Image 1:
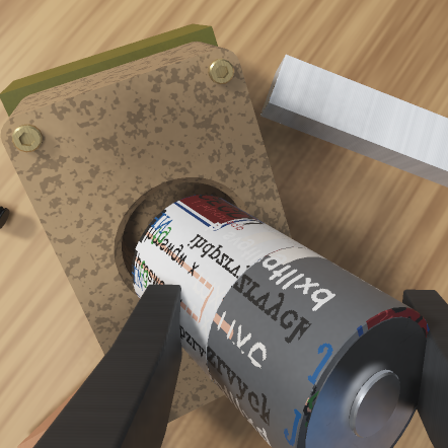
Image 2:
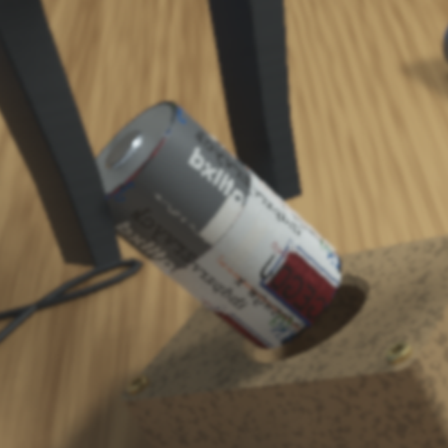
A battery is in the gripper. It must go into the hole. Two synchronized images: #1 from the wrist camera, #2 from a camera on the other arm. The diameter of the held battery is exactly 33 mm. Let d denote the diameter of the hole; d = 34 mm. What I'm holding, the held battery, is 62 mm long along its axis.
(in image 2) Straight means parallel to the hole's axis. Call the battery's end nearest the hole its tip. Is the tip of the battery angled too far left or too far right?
Too far right
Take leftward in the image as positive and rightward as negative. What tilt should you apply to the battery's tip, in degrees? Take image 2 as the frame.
17°
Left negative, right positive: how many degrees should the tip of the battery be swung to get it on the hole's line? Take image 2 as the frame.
-17°
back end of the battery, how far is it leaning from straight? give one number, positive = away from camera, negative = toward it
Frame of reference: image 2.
-8°
